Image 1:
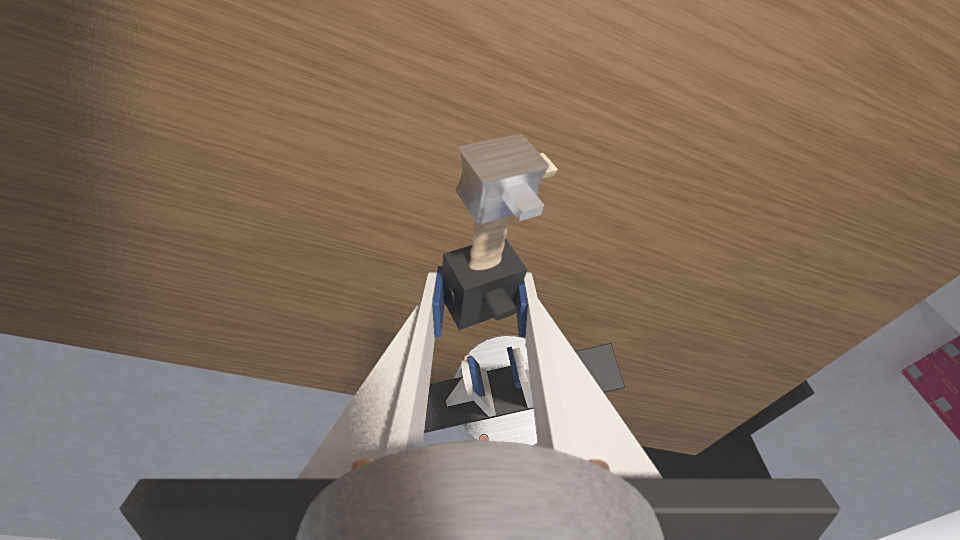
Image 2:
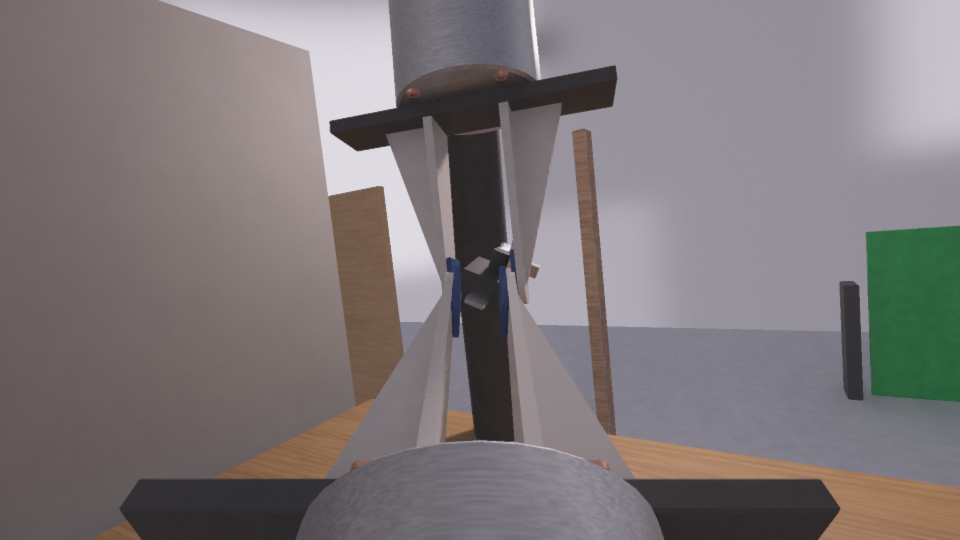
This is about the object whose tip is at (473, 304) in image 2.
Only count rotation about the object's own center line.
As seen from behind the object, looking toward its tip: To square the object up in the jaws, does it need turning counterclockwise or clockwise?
Clockwise

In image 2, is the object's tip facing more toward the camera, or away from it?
Toward

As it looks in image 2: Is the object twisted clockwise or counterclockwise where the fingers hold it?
Clockwise

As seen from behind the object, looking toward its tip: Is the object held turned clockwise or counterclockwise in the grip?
Counterclockwise

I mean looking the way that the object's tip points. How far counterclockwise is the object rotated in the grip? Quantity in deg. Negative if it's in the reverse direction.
27
